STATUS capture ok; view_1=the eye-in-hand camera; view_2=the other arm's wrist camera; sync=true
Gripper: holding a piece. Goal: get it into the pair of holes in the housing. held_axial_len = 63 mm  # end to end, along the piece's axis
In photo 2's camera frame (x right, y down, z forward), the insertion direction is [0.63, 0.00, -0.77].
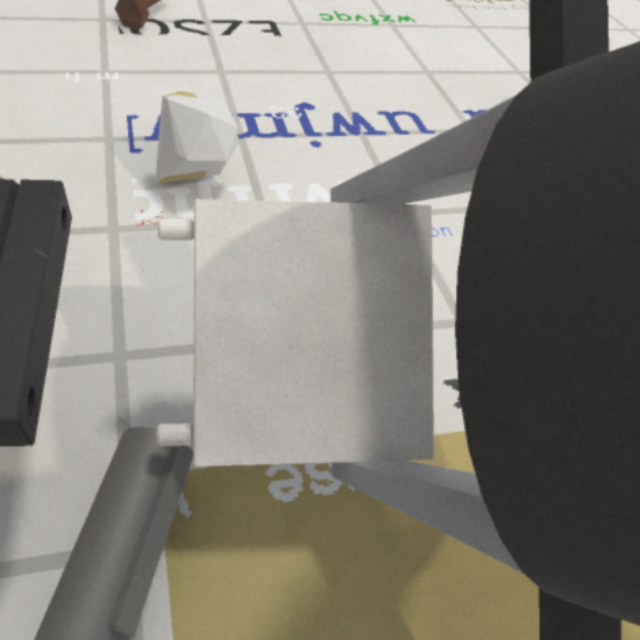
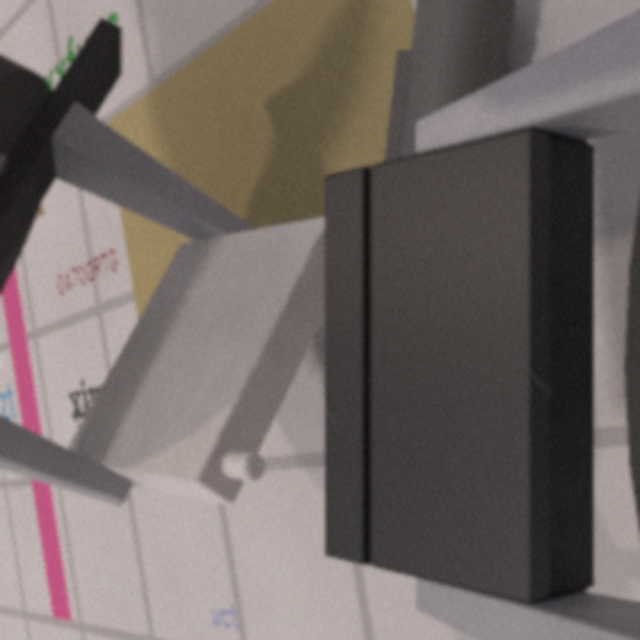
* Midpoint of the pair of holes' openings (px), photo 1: [50, 300]
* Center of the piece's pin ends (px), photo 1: [157, 331]
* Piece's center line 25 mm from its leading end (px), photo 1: [268, 331]
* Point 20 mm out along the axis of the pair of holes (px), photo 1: [147, 301]
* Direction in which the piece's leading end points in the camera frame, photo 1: [-0.99, 0.00, -0.11]
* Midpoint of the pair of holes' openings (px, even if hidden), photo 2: [353, 365]
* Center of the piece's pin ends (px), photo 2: [310, 354]
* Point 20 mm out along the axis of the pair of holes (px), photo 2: [276, 365]
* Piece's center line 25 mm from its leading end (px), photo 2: [231, 356]
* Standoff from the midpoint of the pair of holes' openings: 21.7 mm
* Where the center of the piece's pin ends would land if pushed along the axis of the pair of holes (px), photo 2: [394, 353]
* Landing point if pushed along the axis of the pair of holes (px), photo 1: [57, 331]
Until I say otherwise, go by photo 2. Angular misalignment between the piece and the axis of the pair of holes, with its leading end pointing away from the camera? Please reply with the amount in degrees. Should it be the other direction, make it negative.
0
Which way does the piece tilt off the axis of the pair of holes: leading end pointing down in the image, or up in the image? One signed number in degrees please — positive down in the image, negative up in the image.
0
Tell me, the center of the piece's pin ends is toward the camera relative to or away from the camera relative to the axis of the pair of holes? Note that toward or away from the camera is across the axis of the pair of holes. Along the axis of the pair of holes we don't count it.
Away
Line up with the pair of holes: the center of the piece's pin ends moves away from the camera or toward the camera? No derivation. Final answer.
Toward
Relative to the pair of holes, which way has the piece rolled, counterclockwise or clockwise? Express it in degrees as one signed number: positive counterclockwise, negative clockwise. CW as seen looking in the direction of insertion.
32
